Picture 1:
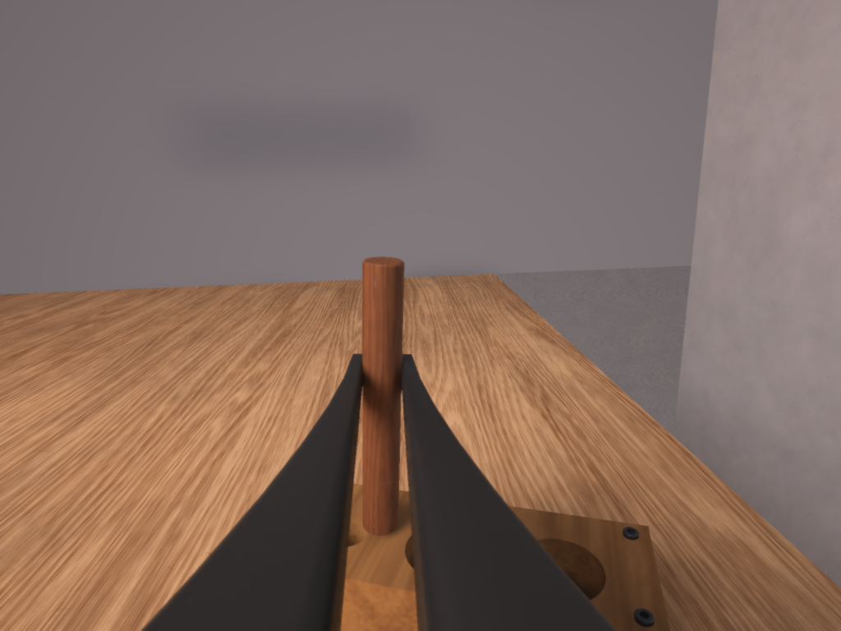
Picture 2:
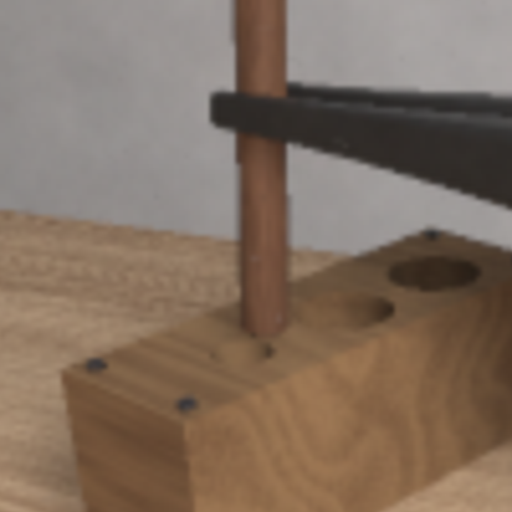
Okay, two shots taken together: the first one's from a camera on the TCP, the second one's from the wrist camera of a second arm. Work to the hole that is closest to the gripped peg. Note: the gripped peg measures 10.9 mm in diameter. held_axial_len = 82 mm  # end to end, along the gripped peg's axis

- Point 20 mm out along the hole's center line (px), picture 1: (341, 473)
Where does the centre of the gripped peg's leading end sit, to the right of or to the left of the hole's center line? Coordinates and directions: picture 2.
Right
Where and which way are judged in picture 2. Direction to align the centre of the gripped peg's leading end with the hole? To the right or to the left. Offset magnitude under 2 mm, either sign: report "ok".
Left
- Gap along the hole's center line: 1.7 mm
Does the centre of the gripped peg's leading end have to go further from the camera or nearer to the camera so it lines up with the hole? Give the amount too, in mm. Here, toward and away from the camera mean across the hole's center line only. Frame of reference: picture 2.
Nearer, 9.1 mm
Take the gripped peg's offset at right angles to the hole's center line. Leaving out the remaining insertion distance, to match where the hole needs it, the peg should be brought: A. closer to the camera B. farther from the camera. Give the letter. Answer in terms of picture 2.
A
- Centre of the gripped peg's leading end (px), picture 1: (380, 524)
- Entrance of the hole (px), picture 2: (242, 353)
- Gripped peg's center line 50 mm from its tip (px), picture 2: (261, 106)
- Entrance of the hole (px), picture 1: (346, 531)
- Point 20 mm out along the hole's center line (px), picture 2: (233, 267)
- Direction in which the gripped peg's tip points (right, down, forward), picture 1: [-0.03, 0.95, 0.30]
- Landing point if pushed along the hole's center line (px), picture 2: (265, 335)
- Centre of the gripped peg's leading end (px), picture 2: (264, 328)
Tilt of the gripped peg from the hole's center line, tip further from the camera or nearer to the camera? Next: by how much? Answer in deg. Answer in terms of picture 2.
Nearer, 1°
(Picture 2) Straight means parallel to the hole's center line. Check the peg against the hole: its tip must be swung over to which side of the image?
Right
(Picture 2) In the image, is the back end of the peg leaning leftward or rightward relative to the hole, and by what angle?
Rightward, 5°
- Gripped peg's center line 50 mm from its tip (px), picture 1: (382, 374)
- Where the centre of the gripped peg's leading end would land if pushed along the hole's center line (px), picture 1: (380, 529)
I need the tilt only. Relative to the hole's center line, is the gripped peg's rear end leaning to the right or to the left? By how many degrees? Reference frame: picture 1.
Right, 3°
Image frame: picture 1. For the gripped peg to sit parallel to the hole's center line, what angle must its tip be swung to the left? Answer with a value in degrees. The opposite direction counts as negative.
-3
